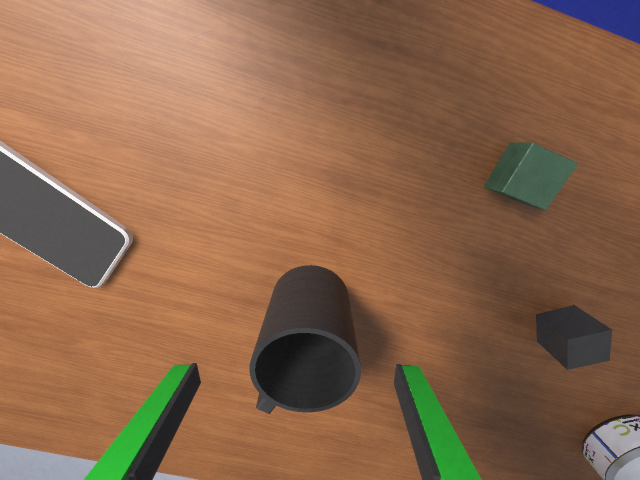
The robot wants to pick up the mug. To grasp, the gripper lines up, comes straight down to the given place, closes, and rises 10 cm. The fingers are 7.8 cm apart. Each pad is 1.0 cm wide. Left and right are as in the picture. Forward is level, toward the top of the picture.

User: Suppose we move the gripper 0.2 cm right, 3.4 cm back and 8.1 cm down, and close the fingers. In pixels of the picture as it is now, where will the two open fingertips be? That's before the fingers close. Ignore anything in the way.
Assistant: [257, 316] and [363, 317]

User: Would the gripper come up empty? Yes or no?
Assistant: No

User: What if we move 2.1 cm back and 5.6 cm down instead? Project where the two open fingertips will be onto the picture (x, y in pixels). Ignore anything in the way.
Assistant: [244, 323] and [367, 323]

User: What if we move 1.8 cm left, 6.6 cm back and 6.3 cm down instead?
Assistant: [228, 369] and [336, 369]
